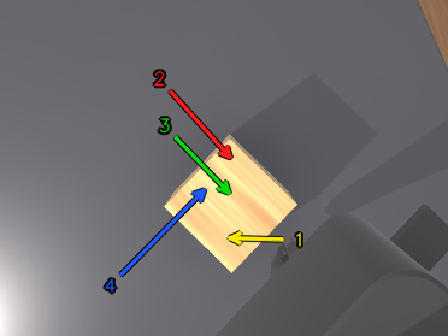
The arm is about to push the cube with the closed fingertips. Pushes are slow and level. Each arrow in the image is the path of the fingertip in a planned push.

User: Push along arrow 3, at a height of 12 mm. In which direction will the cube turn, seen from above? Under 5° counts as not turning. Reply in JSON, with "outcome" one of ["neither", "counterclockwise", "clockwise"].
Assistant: {"outcome": "neither"}
